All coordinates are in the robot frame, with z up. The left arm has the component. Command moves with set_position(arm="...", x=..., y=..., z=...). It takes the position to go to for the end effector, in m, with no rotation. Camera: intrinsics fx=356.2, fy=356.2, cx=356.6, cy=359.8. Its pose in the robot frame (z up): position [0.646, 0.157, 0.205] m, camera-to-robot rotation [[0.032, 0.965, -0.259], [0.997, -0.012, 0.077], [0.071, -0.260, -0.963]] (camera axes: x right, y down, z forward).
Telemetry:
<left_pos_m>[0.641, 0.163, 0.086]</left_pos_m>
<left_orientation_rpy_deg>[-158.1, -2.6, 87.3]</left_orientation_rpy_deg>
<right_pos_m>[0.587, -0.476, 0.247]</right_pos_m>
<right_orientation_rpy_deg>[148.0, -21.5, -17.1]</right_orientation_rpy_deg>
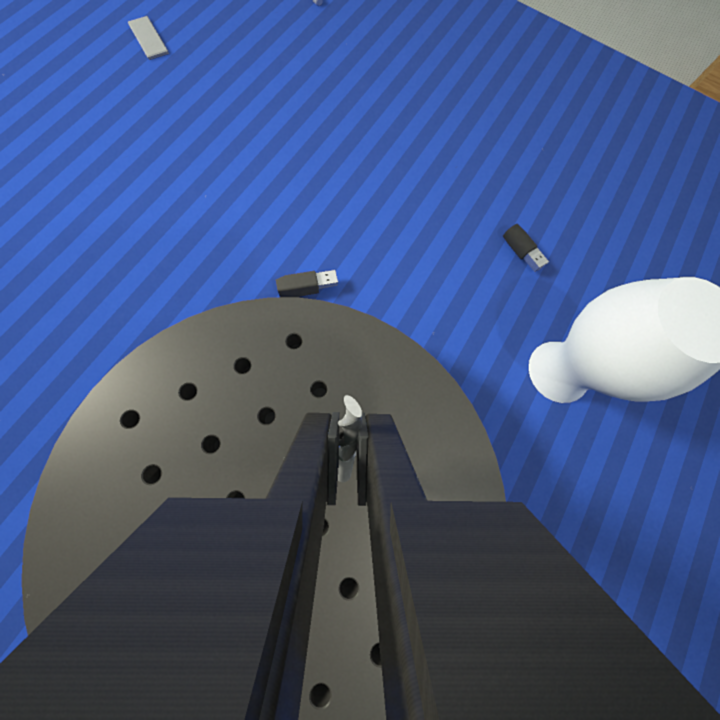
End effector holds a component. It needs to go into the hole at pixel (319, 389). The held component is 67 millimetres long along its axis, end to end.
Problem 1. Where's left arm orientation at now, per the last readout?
[-158.1, -2.6, 87.3]
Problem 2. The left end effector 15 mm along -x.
set_position(arm="left", x=0.626, y=0.163, z=0.086)
